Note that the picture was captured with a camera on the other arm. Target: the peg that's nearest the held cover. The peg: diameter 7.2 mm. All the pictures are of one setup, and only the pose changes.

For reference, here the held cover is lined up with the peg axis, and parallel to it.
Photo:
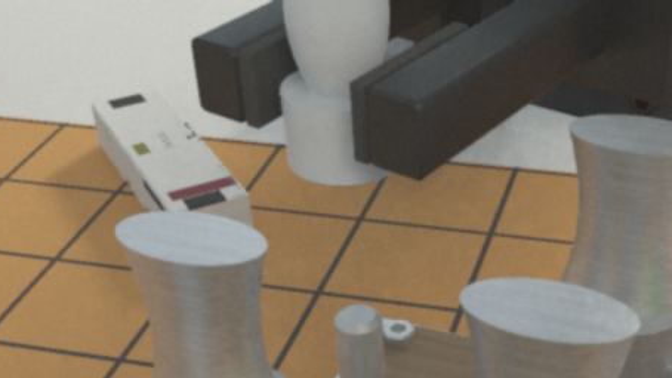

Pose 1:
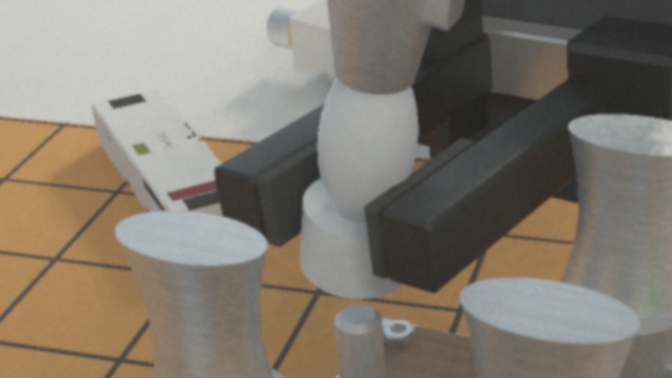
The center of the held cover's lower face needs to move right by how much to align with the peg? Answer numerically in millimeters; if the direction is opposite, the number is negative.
-0.1

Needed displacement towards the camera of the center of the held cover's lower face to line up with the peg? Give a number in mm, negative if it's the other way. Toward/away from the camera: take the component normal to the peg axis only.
-0.1

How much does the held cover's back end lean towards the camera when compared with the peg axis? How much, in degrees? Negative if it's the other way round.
6
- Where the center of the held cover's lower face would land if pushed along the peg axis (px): (358, 314)
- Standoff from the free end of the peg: 8.9 mm

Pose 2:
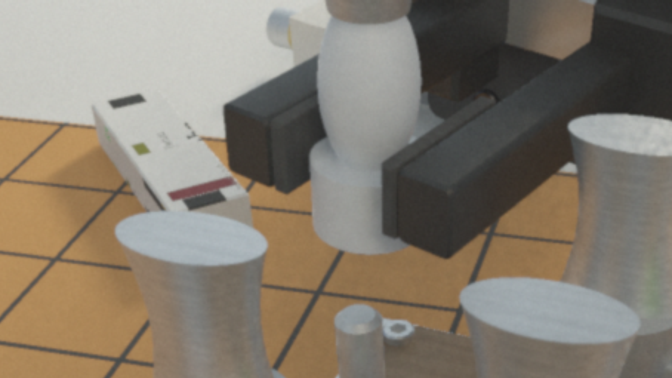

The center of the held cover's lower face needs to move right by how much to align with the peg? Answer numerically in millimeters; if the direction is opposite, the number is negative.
-2.7

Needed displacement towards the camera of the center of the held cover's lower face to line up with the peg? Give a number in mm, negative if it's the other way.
-2.6

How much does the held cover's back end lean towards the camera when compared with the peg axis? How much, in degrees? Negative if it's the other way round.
2
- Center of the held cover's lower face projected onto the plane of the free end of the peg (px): (376, 323)
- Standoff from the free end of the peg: 17.1 mm

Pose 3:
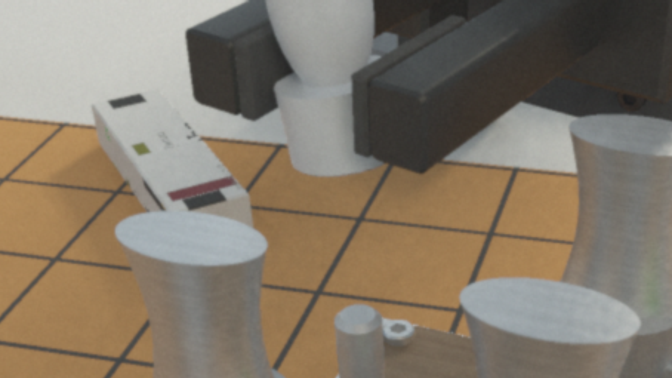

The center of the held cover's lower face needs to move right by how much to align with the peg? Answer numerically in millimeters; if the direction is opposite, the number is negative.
-0.6

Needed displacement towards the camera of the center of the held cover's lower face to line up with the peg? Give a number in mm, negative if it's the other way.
-1.2

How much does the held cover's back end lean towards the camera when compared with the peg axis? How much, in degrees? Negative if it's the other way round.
-6
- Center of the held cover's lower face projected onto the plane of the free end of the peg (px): (362, 318)
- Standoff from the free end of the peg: 27.4 mm

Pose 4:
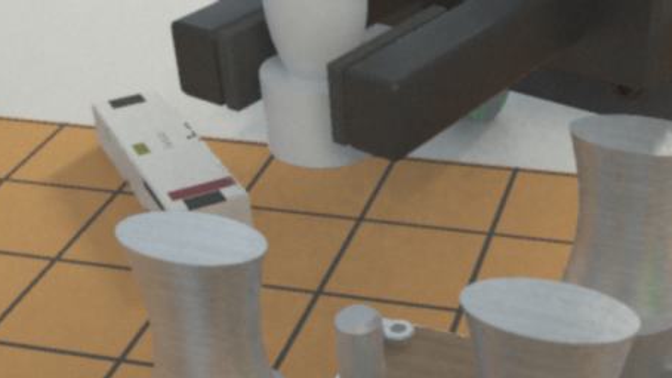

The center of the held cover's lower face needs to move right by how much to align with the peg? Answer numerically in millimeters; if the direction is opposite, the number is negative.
2.6

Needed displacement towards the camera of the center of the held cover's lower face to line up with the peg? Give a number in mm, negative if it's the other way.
2.2

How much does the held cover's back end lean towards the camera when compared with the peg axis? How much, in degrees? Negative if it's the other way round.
0
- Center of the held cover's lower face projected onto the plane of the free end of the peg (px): (340, 307)
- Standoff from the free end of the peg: 27.5 mm
